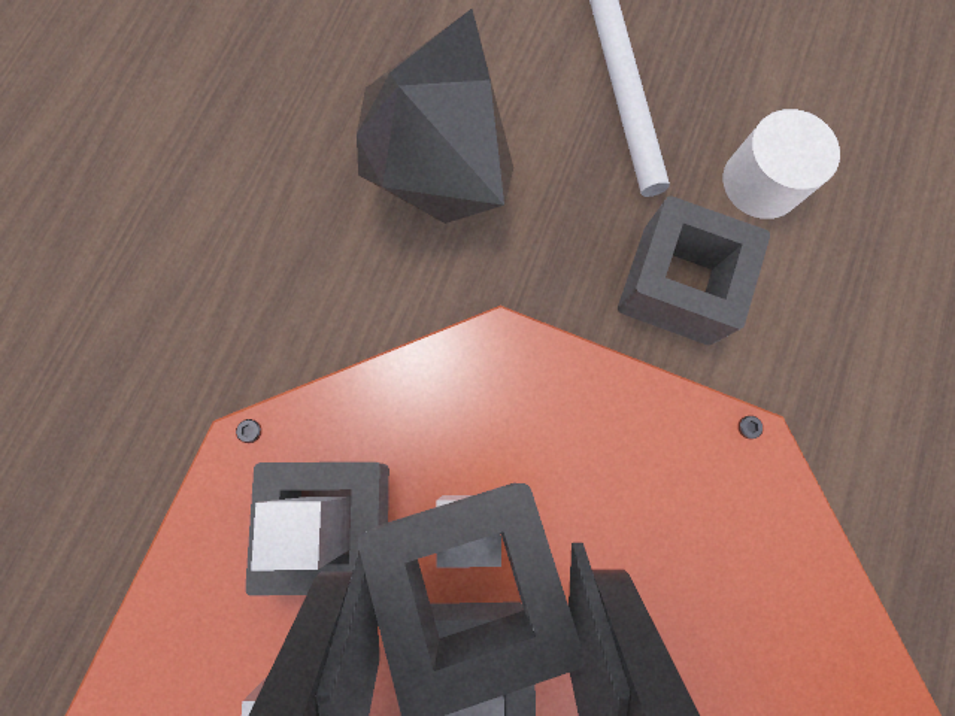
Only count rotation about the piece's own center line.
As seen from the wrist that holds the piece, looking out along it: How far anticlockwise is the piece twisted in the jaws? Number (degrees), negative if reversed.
17
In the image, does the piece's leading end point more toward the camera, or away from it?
away
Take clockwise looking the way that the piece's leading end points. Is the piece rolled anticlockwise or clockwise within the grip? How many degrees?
anticlockwise, 17 deg
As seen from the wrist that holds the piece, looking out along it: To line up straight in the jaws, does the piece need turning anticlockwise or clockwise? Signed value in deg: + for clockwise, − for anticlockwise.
17
